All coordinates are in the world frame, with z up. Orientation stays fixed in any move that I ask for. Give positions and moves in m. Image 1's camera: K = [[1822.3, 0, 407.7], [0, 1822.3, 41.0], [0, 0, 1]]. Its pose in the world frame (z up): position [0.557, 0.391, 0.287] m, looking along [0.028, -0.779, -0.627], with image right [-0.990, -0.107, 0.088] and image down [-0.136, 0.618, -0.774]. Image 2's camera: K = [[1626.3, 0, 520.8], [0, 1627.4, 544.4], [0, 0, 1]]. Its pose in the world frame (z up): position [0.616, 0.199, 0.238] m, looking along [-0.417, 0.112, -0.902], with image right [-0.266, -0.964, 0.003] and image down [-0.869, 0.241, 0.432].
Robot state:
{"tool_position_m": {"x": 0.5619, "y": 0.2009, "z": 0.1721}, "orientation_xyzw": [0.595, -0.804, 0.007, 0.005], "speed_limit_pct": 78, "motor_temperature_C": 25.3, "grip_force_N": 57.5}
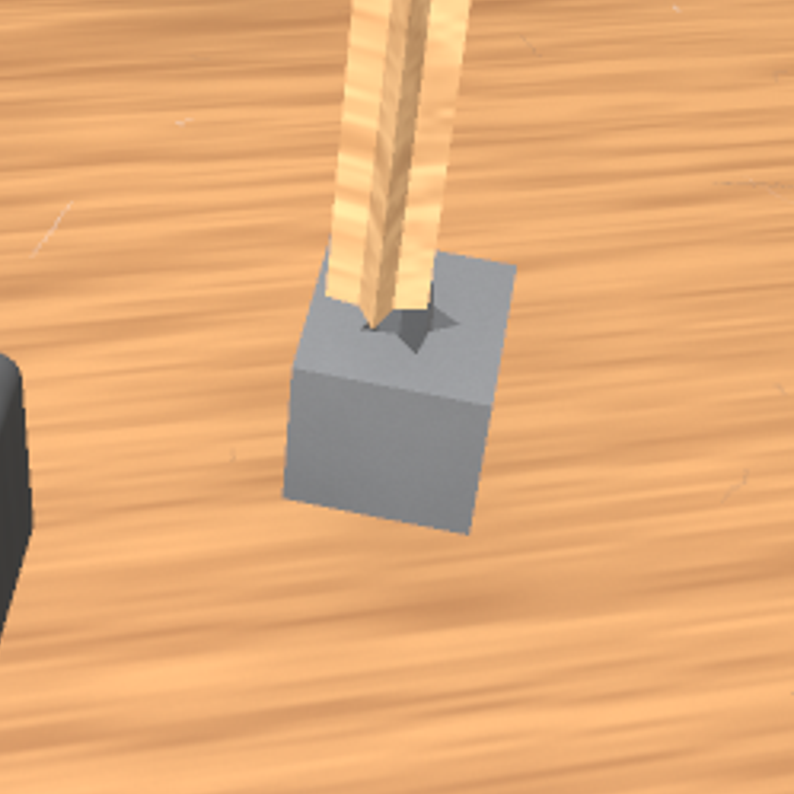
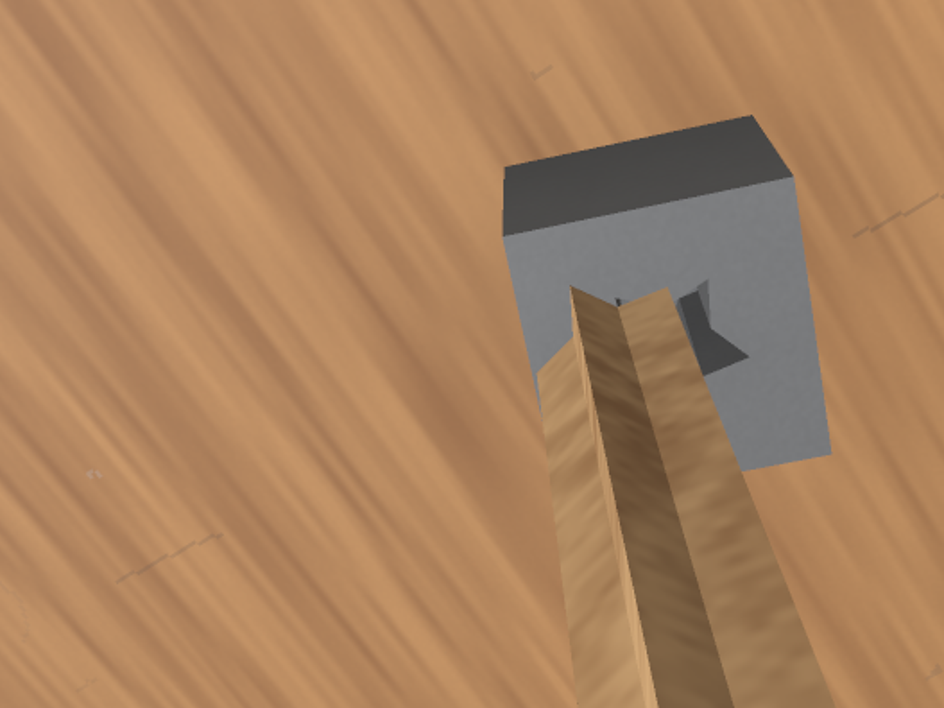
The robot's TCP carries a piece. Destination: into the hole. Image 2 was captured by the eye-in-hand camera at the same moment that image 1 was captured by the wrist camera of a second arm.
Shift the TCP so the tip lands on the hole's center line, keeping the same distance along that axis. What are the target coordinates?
{"x": 0.5570, "y": 0.1955, "z": 0.1721}
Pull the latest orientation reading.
[0.595, -0.804, 0.007, 0.005]
